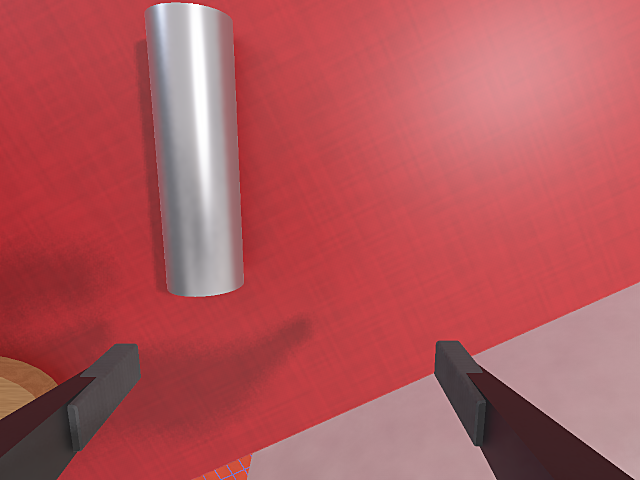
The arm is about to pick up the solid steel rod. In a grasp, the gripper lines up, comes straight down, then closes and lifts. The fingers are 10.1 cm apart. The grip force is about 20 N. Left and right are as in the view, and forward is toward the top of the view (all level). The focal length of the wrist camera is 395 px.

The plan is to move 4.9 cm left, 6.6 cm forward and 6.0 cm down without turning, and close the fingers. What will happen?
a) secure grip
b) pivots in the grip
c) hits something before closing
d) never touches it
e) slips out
e

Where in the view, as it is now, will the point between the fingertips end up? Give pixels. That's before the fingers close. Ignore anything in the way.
(187, 163)

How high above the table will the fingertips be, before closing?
3.6 cm

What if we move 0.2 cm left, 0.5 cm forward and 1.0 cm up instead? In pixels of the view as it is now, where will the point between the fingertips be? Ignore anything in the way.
(279, 361)

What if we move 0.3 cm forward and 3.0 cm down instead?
(292, 318)

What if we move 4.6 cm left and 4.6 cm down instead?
(194, 310)

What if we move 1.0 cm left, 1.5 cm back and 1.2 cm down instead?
(264, 381)

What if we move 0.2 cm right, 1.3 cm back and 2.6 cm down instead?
(298, 358)

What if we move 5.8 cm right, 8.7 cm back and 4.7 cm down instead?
(411, 472)

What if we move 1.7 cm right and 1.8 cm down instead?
(333, 336)

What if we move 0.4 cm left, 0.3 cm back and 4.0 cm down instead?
(285, 321)
